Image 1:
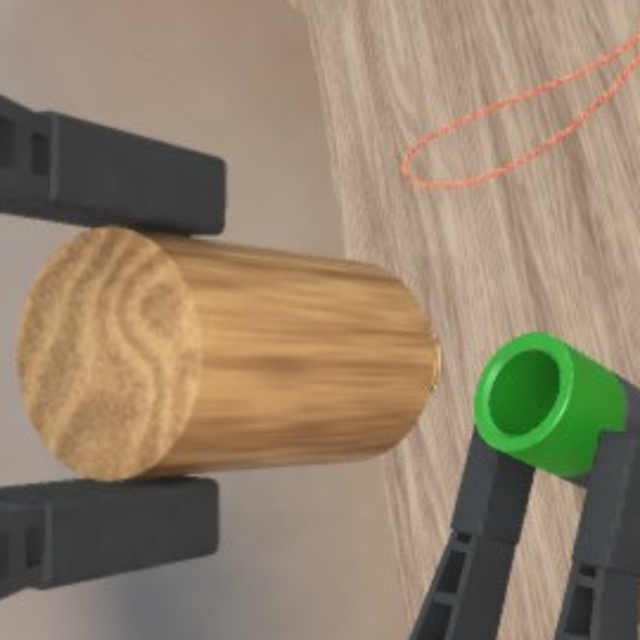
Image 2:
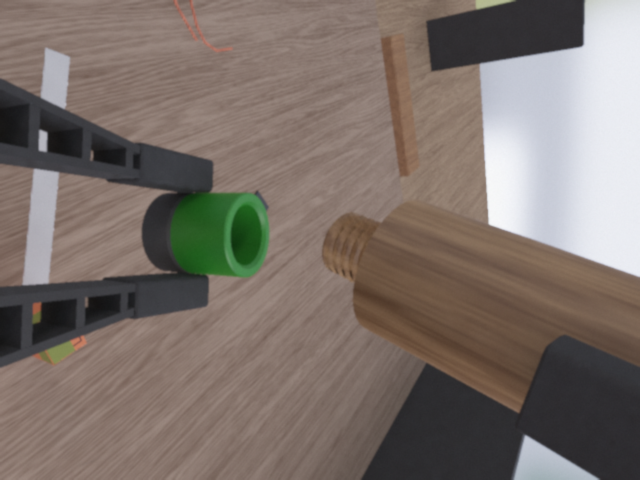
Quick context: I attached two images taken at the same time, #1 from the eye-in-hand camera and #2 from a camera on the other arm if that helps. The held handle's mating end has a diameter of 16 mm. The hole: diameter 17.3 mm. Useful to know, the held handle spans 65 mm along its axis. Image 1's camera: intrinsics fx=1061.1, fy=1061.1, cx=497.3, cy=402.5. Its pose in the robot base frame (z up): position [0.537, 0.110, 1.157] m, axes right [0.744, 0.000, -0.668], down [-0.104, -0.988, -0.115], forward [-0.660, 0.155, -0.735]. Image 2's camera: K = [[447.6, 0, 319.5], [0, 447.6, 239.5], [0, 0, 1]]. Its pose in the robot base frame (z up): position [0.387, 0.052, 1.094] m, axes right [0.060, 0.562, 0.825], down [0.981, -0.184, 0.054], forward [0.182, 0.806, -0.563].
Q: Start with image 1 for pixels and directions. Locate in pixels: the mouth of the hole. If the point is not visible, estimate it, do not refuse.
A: x=520, y=390
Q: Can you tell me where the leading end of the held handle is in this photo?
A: x=404, y=363
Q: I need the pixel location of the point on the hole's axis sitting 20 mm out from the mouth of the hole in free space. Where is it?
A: x=450, y=353
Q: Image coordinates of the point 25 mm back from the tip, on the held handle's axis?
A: x=315, y=360
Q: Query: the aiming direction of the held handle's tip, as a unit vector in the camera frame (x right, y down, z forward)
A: [0.45, -0.02, 0.89]
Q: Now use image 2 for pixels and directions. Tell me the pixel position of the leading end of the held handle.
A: x=342, y=241
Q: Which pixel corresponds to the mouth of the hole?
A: x=249, y=235
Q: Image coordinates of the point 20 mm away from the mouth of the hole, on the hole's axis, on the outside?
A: x=314, y=237
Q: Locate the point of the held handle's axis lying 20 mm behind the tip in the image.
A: x=410, y=272
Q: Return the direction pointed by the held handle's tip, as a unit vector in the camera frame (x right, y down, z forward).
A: [-0.72, -0.33, 0.62]
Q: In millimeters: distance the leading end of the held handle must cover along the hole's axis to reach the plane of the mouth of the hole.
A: 30 mm
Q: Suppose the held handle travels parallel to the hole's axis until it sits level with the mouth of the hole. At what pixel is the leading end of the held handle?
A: x=238, y=237
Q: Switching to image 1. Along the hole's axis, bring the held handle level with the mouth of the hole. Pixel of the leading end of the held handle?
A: x=514, y=417
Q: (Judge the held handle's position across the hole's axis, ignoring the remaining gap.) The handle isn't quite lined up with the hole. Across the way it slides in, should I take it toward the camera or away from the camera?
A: away
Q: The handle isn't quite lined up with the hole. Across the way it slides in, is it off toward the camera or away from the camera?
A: toward
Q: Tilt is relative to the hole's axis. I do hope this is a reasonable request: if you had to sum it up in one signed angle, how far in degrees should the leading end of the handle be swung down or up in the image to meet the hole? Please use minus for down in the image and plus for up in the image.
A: -12°
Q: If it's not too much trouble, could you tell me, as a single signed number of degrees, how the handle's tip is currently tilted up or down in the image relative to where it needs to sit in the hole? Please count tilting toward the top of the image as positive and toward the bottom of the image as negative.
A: +12°
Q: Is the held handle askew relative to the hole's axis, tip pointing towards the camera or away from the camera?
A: Away
